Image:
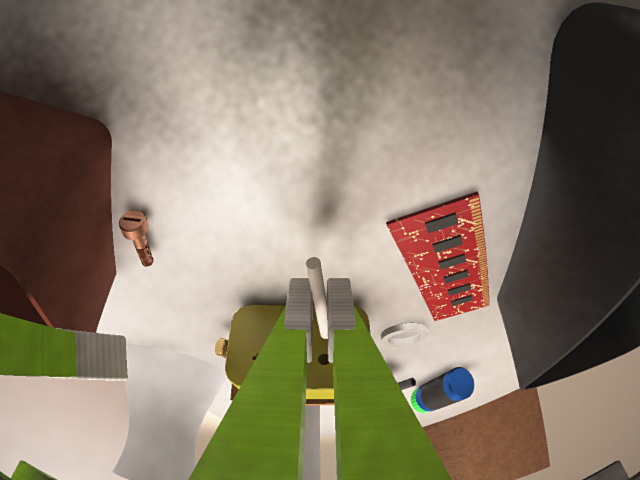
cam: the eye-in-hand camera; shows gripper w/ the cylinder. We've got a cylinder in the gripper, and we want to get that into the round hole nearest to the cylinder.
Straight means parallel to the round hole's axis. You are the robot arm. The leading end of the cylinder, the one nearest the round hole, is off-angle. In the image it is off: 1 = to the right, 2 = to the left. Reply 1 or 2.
1

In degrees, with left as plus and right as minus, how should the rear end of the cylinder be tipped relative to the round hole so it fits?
-4.1°

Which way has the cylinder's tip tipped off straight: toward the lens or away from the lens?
Toward the lens, by 3.5°.

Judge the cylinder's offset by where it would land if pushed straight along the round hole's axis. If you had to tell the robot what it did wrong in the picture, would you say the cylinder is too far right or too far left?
I'd say it's too far right.
